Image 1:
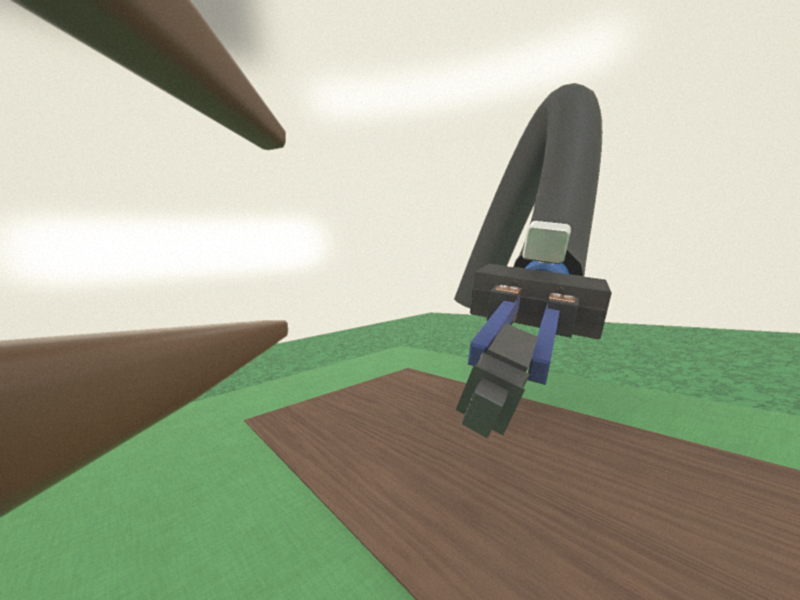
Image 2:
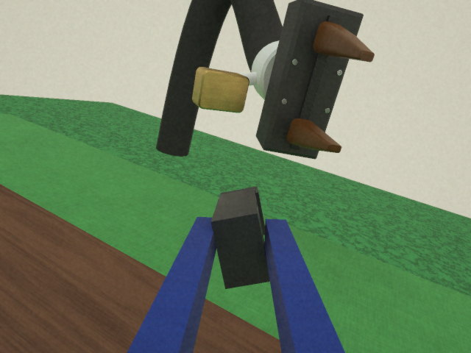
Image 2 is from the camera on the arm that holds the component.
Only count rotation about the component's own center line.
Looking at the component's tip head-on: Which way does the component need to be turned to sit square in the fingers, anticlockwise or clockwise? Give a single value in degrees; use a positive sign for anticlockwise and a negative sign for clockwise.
13
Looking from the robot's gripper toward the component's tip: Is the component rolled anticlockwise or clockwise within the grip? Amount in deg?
13 degrees anticlockwise
